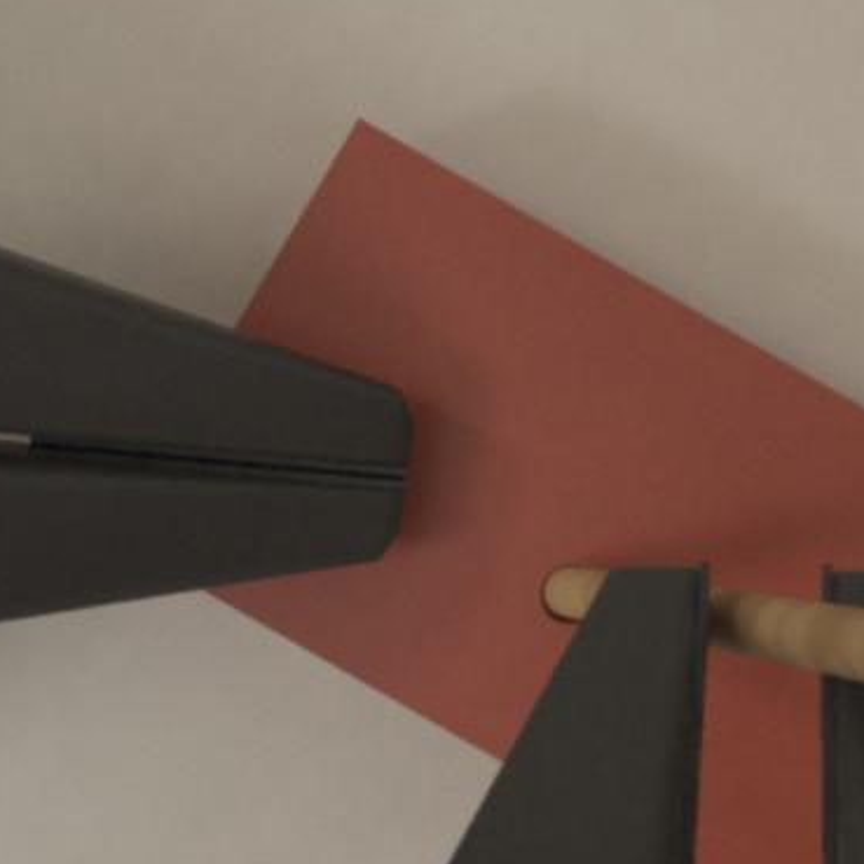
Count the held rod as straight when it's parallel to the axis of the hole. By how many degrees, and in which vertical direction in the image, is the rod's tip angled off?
2° down
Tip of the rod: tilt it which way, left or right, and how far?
24° to the right
